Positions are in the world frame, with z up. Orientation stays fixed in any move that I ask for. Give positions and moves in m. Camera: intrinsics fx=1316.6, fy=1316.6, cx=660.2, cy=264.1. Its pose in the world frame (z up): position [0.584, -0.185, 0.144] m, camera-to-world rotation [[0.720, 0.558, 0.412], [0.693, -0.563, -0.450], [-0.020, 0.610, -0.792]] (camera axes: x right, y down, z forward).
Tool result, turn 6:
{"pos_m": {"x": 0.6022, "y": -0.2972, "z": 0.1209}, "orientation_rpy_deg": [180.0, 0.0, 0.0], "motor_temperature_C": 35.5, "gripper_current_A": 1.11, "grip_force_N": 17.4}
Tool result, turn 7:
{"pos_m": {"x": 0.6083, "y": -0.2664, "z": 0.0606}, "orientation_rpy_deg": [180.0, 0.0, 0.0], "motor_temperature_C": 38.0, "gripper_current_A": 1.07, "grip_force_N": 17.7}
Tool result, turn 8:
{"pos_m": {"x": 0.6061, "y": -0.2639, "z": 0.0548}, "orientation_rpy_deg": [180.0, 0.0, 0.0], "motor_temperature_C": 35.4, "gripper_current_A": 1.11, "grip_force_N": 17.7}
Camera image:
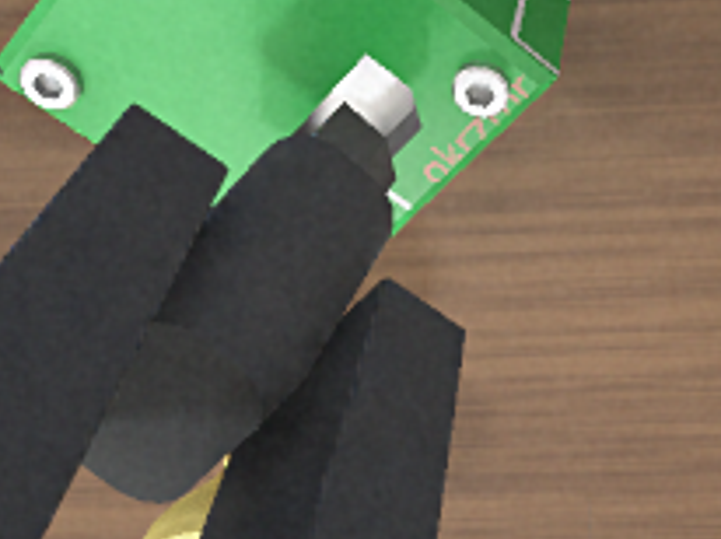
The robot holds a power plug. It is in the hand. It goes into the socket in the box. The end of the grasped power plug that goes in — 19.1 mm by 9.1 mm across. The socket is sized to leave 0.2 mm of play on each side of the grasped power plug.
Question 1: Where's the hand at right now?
{"x": 0.6061, "y": -0.2639, "z": 0.0548}
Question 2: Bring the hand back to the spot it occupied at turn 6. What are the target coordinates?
{"x": 0.6022, "y": -0.2972, "z": 0.1209}
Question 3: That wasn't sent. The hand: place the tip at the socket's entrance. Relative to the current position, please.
{"x": 0.0001, "y": 0.0013, "z": -0.0078}
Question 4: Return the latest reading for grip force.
17.7 N
